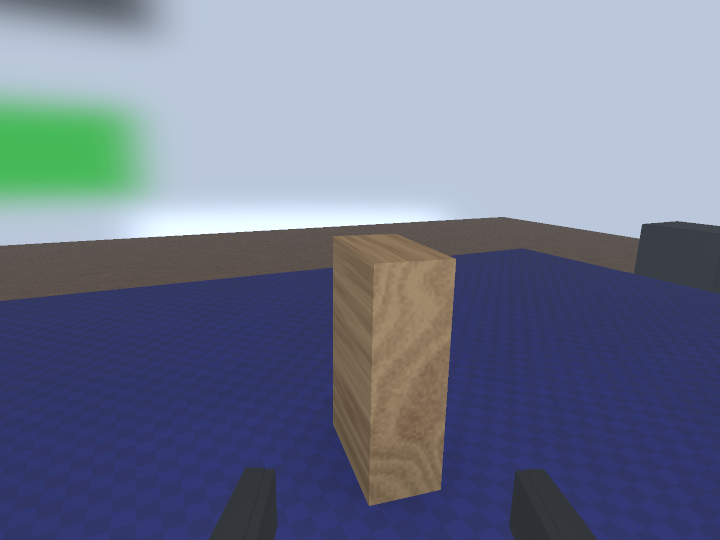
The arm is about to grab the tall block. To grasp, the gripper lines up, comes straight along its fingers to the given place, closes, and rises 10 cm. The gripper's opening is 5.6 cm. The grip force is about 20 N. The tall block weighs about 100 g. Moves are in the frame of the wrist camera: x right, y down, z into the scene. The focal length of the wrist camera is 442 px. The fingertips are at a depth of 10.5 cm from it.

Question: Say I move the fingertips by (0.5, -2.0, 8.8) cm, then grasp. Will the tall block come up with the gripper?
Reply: Yes.

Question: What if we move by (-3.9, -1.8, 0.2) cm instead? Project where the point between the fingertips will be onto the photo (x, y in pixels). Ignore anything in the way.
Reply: (232, 419)
